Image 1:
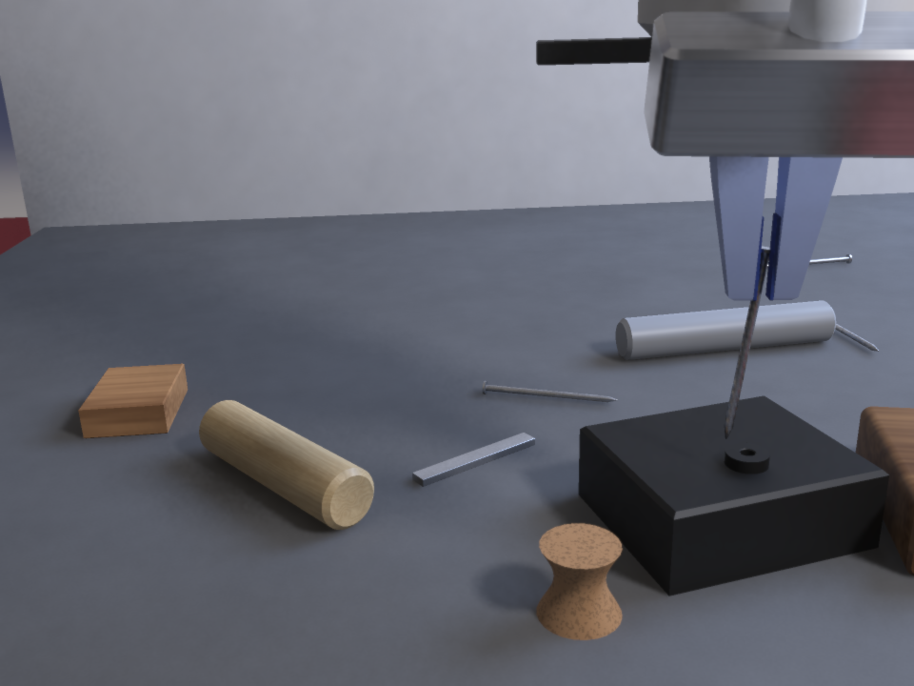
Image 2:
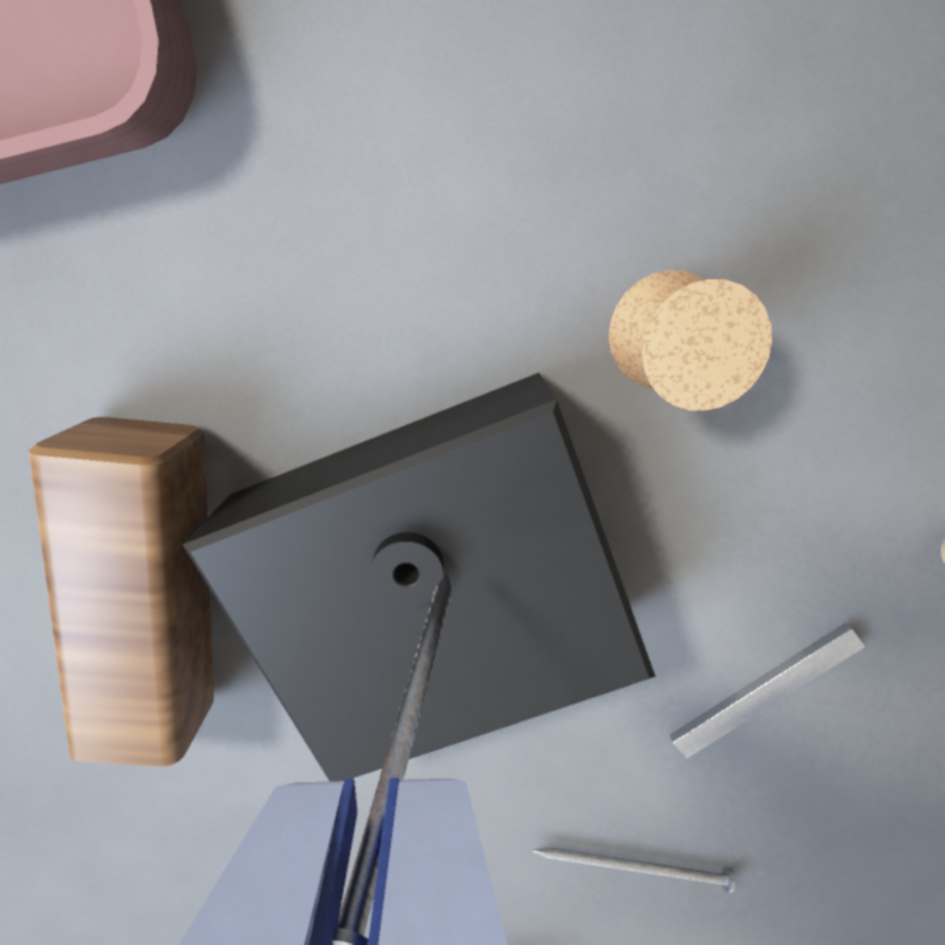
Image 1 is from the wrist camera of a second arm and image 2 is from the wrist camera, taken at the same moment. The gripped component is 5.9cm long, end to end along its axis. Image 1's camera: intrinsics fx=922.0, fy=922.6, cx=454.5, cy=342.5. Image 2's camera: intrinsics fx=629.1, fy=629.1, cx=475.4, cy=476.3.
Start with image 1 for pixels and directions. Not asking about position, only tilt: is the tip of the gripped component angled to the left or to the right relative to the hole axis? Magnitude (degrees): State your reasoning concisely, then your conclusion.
Tip at x=726, y=439
50 mm back along its center line: x=759, y=279
If it were straight, that would be at x=738, y=281
The difference has a component of 20.6 px to the right
At about 3.63 px/mm, that's 20.6 / 3.63 = 5.7 mm
Its rear end leans asin(5.7 / 50) = 7° that way, so its tip points to the left
So: left, 7°

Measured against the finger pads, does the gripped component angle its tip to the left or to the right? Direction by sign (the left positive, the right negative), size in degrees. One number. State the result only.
8

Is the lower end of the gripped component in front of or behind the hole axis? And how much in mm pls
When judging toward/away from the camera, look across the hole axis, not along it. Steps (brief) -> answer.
Image 1: tip at x=726, y=439, hole at x=747, y=452
Image 2: tip at x=447, y=575, hole at x=406, y=574
Let g be the gap along the axis, d the offset away from image 1's camera, and s the offset to the right in image 1
s ≈ -6.6 mm
In image 1 it looks 3.2 mm out along the axis: 0.9 g + 0.44 d + 0.01 s = 3.2
In image 2 it looks -0.9 mm out along the axis: 0.48 g + 0.87 d - 0.06 s = -0.9
Solving: g = 6.0 mm, d = -4.8 mm
So: in front, 4.8 mm

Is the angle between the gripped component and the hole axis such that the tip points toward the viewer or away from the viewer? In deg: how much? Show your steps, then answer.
If it were straight, the gripped component would be seen about 64° from end-on
It's seen about 72° from end-on
Its rear end leans 72 - 64 = 8° away from the viewer, so its tip points toward the viewer
So: toward, 8°

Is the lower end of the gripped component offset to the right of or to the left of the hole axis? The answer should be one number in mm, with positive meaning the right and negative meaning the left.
-6.6

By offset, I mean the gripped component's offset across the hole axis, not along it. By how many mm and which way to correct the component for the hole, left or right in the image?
6.6 mm right
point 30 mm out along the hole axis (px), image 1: x=755, y=362
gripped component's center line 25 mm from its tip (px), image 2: x=418, y=679
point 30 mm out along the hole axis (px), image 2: x=389, y=681
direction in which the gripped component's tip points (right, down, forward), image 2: [0.12, -0.43, 0.90]
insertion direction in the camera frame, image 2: [-0.03, -0.34, 0.94]
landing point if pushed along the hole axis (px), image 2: x=448, y=559
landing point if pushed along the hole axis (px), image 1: x=724, y=456

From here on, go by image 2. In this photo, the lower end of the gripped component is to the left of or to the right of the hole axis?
right

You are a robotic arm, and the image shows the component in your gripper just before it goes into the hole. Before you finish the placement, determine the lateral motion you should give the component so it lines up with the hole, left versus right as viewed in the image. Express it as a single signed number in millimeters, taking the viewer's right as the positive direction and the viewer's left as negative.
-7.2 mm
